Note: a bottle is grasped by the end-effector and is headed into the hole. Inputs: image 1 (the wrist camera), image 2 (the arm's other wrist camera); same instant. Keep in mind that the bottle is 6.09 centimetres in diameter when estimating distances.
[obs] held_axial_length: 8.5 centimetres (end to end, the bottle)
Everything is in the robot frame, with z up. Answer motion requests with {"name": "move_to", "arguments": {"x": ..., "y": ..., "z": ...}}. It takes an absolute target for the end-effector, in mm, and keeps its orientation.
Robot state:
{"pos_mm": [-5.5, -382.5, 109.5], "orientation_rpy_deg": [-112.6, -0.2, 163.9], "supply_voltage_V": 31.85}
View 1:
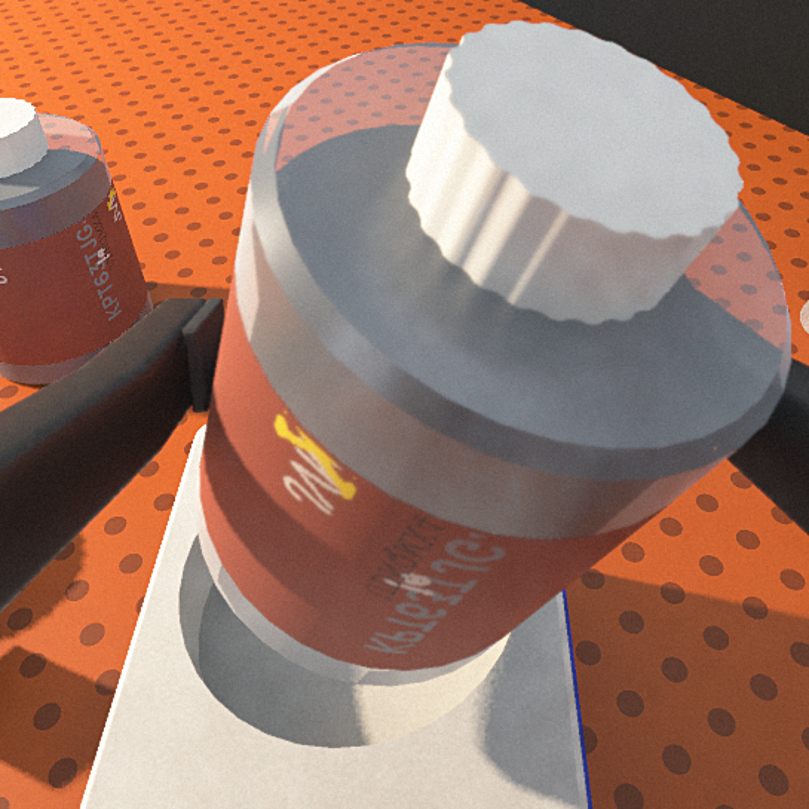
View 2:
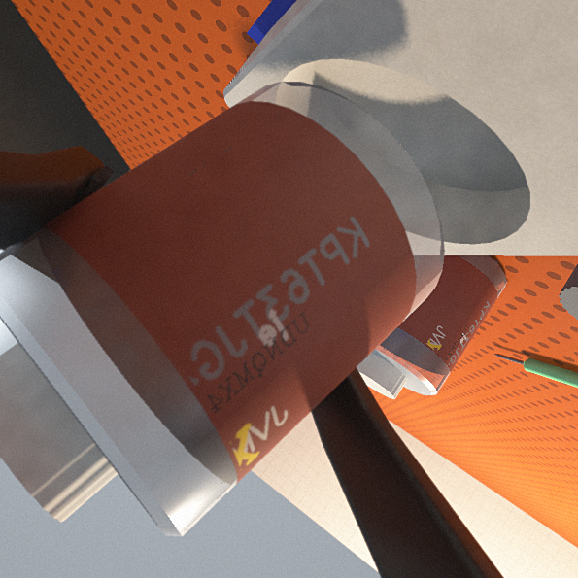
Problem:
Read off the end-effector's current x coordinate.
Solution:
-5.5
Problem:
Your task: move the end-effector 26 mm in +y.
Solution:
{"name": "move_to", "arguments": {"x": -5.5, "y": -356.5, "z": 109.5}}
